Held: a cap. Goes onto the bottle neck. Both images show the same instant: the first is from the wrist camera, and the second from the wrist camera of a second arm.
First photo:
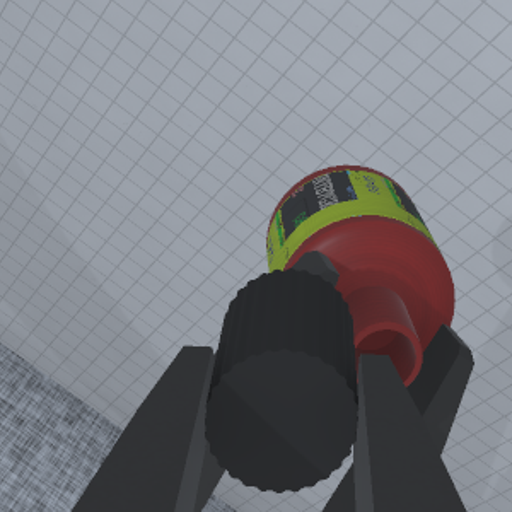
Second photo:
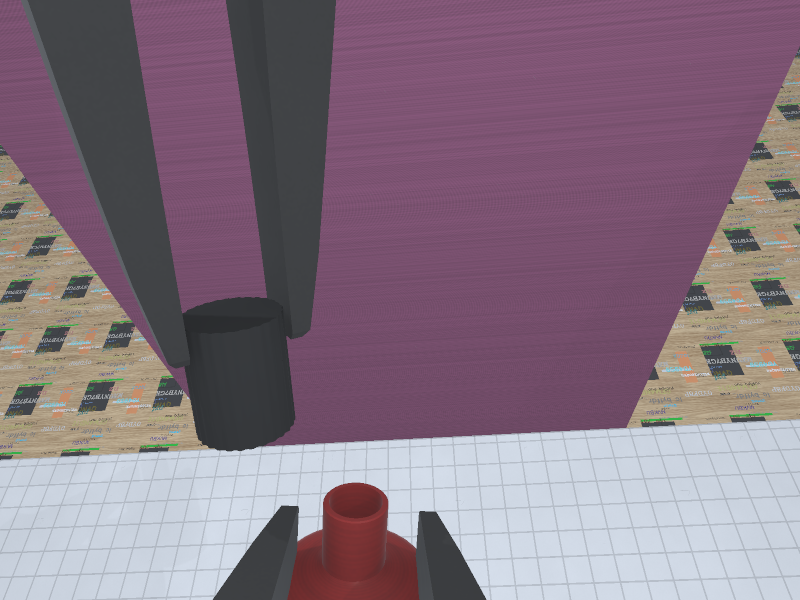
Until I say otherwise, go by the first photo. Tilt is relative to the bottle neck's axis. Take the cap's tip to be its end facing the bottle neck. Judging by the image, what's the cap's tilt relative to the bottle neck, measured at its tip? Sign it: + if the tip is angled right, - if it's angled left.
6°

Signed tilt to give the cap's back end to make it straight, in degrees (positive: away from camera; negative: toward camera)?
+2°

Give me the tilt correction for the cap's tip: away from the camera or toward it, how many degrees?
Toward the camera, 2°

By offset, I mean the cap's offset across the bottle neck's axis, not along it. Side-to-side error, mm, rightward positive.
-15 mm

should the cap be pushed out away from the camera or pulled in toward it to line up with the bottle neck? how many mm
pushed out away from the camera, 20 mm

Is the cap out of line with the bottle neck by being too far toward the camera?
Yes

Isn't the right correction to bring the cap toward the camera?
No
